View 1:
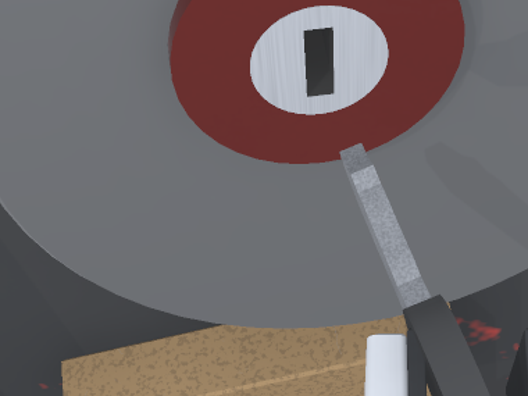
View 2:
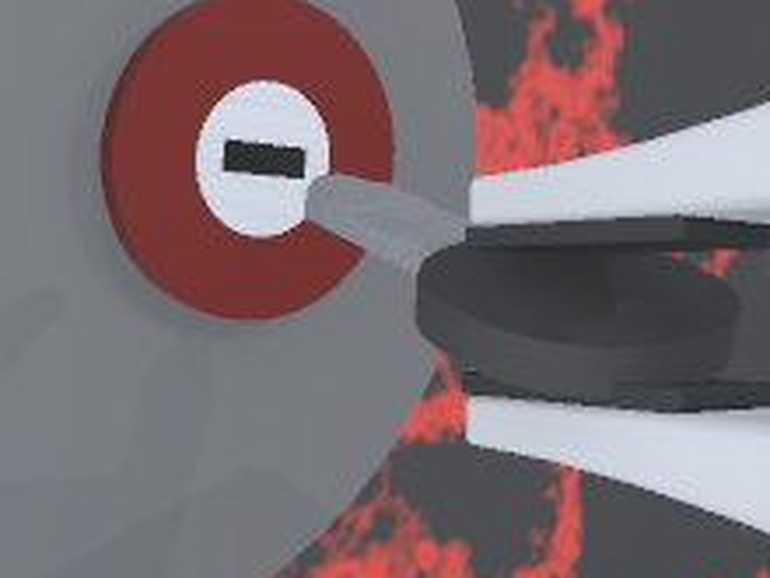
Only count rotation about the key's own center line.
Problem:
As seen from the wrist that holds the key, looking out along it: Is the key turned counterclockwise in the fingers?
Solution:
yes

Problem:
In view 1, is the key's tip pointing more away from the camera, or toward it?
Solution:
away

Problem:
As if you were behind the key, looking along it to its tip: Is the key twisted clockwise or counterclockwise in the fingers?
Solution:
counterclockwise
